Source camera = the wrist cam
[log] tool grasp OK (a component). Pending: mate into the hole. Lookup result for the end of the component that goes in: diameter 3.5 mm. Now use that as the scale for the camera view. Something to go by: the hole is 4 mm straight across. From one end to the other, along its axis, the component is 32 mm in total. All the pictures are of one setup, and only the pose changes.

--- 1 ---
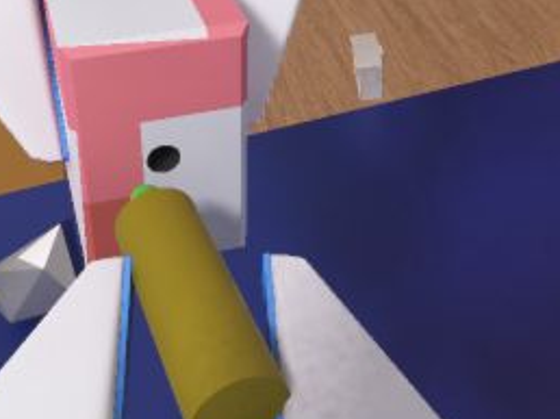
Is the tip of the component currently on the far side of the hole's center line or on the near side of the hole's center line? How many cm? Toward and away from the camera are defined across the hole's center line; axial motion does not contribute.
Far side, 0.3 cm
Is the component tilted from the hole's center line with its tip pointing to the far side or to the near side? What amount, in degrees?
0 deg
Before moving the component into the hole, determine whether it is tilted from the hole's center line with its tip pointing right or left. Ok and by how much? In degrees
Left, 4 deg
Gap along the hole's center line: 0.2 cm

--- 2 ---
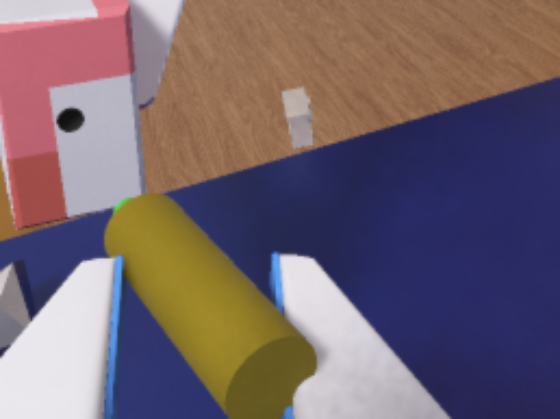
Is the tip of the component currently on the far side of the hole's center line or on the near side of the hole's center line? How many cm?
Near side, 0.2 cm
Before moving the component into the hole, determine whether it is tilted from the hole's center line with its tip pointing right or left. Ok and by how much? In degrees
Left, 10 deg
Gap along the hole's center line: 2.9 cm

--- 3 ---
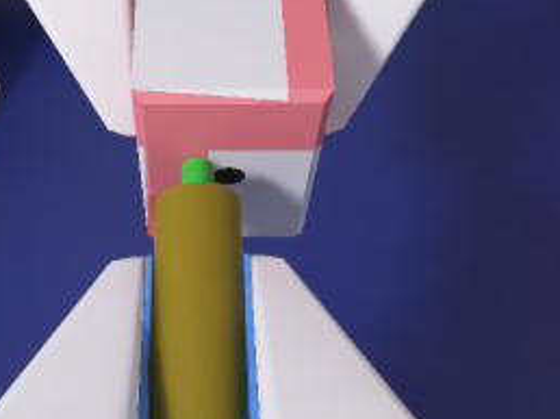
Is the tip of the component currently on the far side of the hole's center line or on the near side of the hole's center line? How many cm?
Near side, 0.3 cm
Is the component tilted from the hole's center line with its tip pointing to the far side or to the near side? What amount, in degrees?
0 deg
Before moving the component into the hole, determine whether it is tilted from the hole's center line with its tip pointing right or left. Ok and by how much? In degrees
0 deg
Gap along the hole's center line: 0.0 cm

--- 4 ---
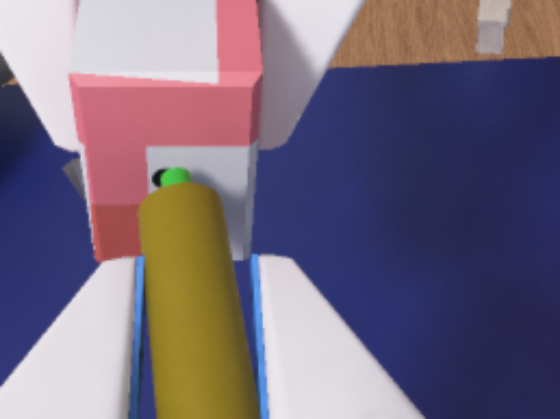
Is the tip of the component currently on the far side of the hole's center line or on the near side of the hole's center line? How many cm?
Near side, 0.3 cm
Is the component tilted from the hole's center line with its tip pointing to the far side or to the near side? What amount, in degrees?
Near side, 1 deg
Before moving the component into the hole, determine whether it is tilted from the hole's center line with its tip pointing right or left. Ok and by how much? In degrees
Left, 7 deg
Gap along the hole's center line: 0.2 cm

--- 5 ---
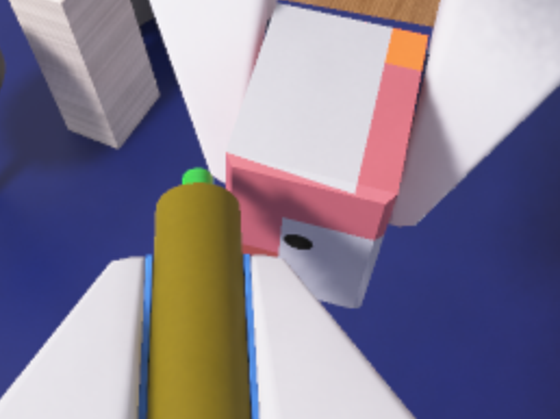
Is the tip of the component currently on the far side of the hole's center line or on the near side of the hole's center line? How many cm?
Near side, 1.5 cm
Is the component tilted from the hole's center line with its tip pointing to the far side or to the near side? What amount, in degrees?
Far side, 13 deg
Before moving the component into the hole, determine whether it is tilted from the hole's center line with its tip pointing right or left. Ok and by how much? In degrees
Left, 16 deg
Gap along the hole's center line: 0.3 cm

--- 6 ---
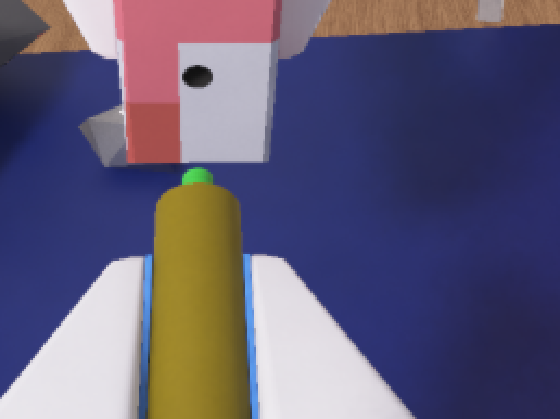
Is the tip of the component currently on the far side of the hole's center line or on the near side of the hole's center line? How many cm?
0.0 cm
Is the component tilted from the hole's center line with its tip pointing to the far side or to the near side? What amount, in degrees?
0 deg
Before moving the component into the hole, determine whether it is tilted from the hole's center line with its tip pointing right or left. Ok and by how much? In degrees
0 deg
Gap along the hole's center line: 1.7 cm

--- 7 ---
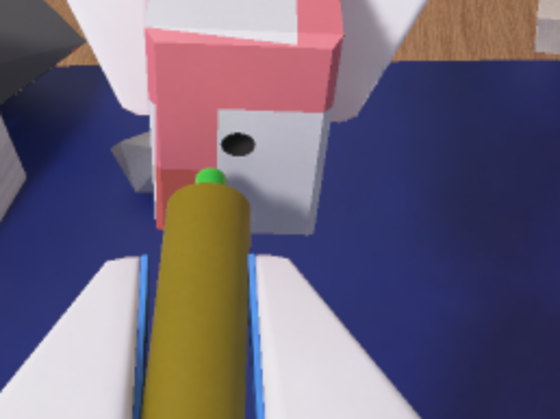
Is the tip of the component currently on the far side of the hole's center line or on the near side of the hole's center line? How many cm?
Far side, 0.3 cm
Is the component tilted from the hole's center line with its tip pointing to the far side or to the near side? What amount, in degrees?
0 deg
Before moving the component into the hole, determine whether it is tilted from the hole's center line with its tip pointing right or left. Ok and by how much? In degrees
Right, 1 deg
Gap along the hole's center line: 0.3 cm

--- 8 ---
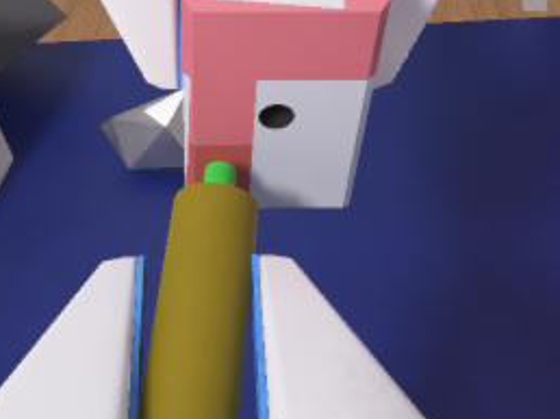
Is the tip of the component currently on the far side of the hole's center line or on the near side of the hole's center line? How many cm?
Far side, 0.6 cm
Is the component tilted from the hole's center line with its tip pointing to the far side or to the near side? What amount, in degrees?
Near side, 5 deg
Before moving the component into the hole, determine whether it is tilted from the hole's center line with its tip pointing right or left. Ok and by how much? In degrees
Right, 8 deg
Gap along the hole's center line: 0.2 cm
